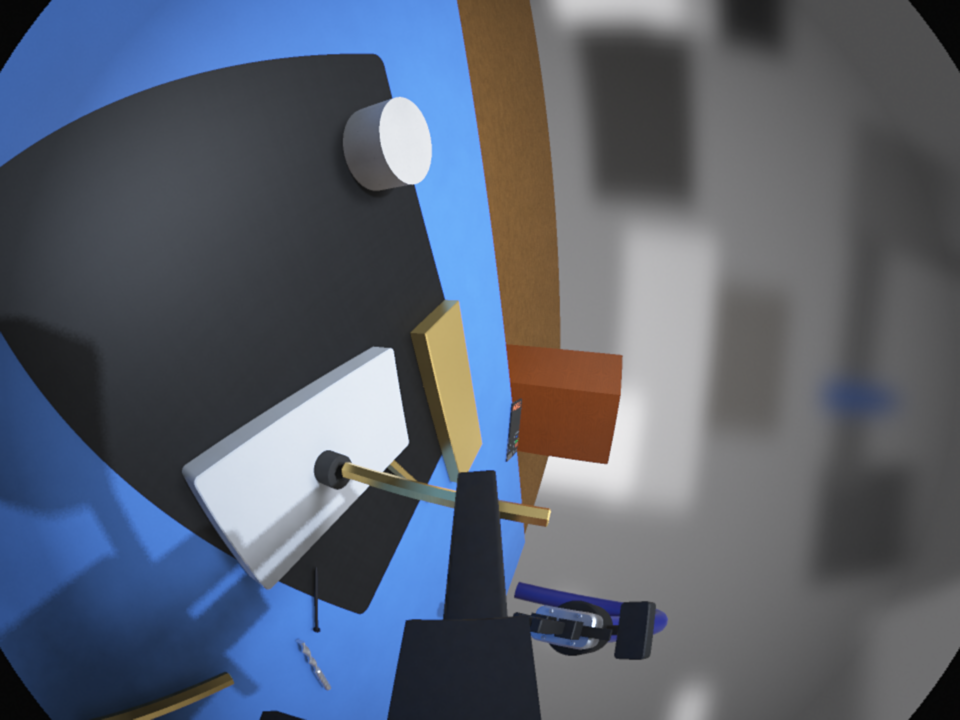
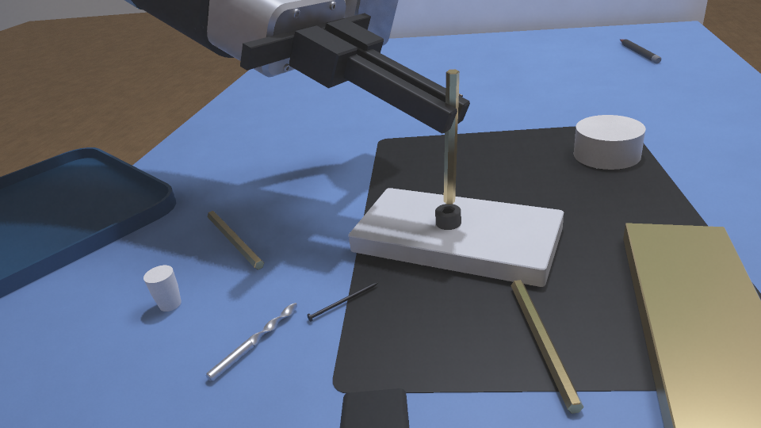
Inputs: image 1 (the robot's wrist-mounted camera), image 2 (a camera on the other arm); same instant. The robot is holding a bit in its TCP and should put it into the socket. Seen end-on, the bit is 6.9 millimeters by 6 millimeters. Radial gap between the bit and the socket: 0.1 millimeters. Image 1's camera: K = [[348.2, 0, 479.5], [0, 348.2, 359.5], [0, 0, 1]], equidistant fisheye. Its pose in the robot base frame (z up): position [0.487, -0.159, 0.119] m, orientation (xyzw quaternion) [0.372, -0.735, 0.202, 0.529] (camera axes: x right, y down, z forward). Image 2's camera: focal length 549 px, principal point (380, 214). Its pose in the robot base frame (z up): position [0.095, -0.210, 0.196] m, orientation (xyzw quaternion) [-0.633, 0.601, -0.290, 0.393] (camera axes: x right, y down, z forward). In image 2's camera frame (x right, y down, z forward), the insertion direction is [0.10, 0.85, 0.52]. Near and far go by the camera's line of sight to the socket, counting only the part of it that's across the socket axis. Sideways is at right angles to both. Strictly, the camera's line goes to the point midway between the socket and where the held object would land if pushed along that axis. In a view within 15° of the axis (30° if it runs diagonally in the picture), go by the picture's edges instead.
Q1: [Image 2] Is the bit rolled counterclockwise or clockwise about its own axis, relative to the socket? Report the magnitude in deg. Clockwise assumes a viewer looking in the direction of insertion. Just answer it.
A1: clockwise, 7°

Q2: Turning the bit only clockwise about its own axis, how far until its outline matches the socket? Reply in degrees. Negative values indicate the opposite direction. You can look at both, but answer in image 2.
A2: -7

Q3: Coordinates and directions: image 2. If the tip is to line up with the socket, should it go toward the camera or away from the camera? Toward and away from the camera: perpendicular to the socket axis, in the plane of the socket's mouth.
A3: toward

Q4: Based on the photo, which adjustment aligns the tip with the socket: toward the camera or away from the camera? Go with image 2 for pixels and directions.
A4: toward

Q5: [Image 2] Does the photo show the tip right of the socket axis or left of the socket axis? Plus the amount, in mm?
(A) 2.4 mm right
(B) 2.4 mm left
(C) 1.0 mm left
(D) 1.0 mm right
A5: D

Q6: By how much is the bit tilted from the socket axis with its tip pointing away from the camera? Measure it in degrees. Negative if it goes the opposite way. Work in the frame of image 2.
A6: +4

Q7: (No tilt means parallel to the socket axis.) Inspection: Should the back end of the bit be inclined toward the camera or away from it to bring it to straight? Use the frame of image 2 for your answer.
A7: The back end should be inclined 4° away from the camera.

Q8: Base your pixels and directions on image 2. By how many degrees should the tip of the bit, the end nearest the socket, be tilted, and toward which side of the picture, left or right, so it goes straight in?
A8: 3° to the right
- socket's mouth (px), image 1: (341, 472)
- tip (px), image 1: (345, 469)
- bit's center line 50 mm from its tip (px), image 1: (460, 500)
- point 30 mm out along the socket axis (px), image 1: (399, 493)
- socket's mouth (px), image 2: (447, 209)
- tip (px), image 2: (449, 201)
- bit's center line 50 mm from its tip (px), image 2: (451, 126)
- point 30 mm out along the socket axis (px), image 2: (445, 165)
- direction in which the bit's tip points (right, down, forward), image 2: [0.05, 0.81, 0.58]
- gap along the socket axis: 3.8 mm
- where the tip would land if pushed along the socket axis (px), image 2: (449, 207)
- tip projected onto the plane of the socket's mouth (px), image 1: (339, 466)

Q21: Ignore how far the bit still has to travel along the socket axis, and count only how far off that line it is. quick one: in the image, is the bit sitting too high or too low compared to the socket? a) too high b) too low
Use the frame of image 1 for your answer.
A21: a
